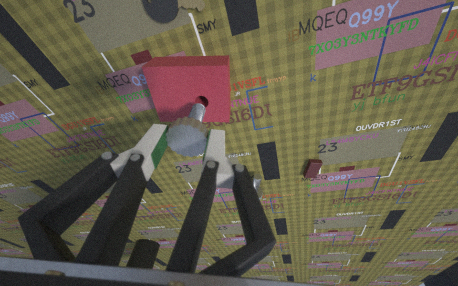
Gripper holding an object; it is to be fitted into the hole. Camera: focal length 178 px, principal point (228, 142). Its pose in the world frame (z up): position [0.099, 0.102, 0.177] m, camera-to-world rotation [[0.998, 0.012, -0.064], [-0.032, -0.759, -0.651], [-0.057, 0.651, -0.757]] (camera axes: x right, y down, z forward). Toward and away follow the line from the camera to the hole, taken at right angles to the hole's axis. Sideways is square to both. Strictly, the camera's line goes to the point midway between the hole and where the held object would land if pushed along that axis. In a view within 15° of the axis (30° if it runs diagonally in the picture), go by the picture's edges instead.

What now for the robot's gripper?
It's lined up and straight, so slide it straight in.

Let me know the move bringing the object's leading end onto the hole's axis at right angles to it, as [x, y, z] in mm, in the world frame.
[0.2, -0.1, 0.0]

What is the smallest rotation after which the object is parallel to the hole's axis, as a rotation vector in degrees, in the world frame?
[0, 0, 0]

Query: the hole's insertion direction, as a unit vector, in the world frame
[0.00, 0.00, -1.00]

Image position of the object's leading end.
(198, 109)

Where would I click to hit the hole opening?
(201, 102)

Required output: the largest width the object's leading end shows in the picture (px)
14

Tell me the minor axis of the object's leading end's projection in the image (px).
11

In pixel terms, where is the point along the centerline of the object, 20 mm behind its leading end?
(194, 121)

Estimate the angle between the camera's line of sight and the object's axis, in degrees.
32

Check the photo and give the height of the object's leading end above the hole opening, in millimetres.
12.8

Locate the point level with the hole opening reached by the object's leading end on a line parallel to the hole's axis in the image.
(201, 102)
